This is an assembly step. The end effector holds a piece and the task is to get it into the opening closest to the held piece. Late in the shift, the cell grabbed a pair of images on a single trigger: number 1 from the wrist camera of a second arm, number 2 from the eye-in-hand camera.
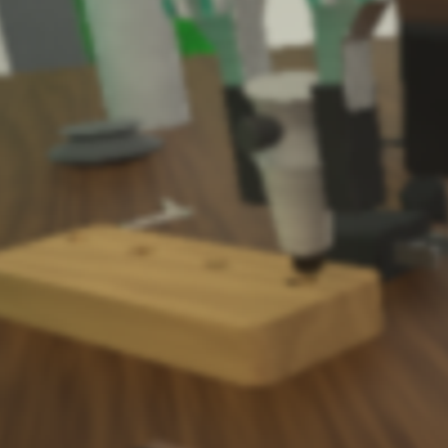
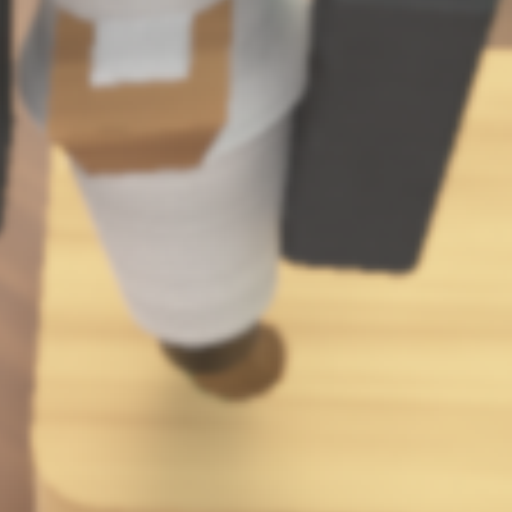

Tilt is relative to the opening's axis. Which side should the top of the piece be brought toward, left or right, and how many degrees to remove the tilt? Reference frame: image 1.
Left, 1.8°
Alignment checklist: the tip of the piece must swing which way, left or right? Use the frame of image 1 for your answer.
right
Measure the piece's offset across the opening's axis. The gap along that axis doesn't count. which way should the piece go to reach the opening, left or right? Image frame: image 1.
left
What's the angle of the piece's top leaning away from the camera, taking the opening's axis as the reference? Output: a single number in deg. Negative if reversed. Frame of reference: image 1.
-9.8
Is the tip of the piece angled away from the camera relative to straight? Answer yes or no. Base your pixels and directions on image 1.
yes
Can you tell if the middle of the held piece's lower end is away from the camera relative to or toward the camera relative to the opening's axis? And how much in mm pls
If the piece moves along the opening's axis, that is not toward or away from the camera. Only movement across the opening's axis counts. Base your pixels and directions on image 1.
Toward, 1.4 mm
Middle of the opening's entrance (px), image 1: (301, 280)
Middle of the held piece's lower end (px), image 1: (308, 267)
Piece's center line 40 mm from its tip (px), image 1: (292, 111)
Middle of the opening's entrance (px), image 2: (235, 356)
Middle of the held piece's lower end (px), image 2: (208, 337)
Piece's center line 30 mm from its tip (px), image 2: (166, 54)
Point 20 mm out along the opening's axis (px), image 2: (251, 203)
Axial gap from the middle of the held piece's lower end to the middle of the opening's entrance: 3.6 mm
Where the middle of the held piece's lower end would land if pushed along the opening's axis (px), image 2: (206, 361)
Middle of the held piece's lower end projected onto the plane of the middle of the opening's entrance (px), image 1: (310, 281)
